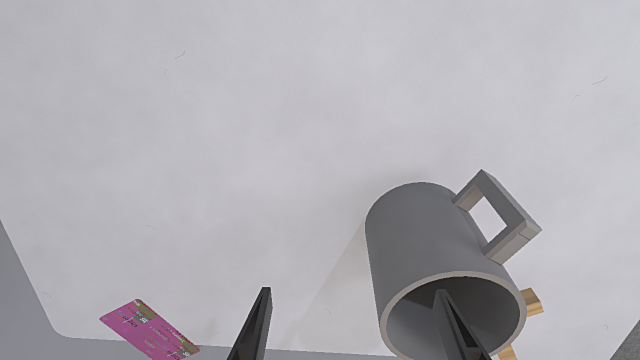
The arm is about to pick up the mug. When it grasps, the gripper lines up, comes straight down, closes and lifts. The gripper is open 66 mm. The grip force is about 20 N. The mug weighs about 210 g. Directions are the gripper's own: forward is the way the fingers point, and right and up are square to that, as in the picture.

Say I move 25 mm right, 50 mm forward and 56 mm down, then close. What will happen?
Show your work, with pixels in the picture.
Open fingertips: [330, 299] and [438, 300]
Their height above the table: 66 mm
Way in: clear.
The fingers overlap it by 23 mm from their tips.
Width at the pads: 6 mm
Once gripped, the pads press on it head-on.
Weight: about 210 g
Center of mass: [433, 253], 41 mm horizontally from the middle of where it's gripped
The pads can hold that.
Answer: It's held firmly, and lifts cleanly.
